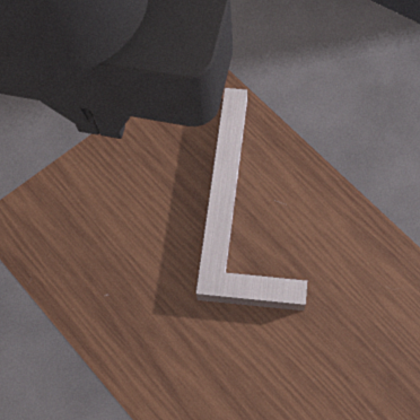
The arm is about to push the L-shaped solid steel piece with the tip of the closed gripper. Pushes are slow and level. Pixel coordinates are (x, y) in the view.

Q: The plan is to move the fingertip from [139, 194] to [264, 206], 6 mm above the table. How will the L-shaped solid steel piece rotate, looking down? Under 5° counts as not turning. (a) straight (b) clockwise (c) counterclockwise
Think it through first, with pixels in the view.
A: In the view, it goes mostly right.
The center of mass is at [233, 214].
The push's line passes above the center of mass.
Pushing right, above the center of mass, turns it clockwise.
Answer: b
